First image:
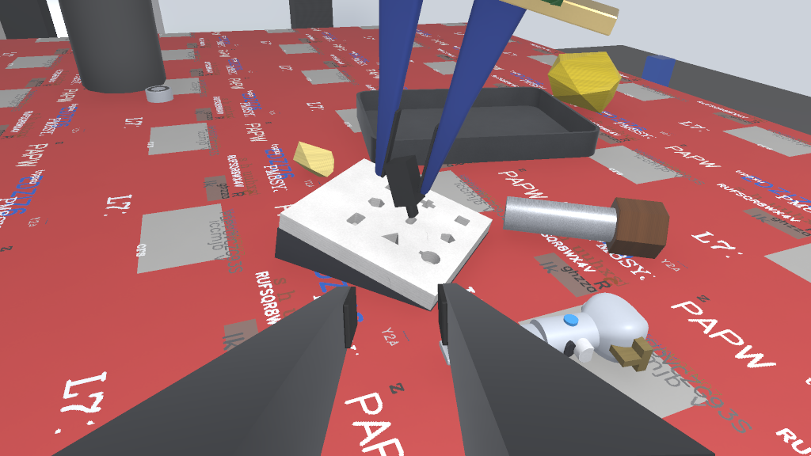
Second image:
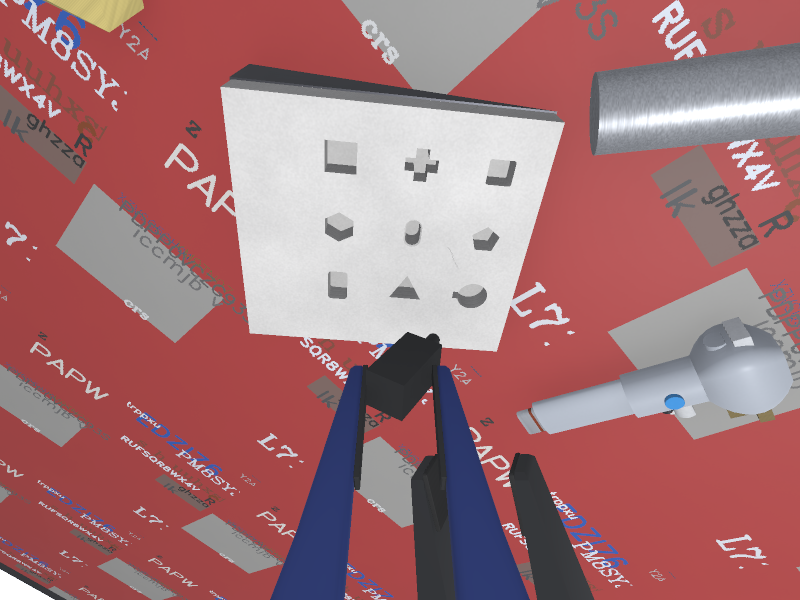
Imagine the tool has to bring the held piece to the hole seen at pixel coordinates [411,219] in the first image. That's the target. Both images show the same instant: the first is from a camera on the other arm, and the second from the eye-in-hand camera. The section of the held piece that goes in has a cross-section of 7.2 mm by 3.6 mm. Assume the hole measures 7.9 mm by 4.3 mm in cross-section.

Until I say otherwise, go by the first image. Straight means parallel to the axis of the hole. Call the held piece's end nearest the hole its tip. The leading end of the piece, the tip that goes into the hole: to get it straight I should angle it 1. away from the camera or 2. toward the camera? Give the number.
1

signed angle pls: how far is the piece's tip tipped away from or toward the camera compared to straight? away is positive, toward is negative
-14°

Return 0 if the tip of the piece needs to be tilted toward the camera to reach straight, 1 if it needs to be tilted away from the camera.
1

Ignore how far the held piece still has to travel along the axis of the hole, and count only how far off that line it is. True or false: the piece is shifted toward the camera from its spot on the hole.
True

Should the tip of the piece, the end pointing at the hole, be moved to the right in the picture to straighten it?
No

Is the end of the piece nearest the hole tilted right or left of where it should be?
right
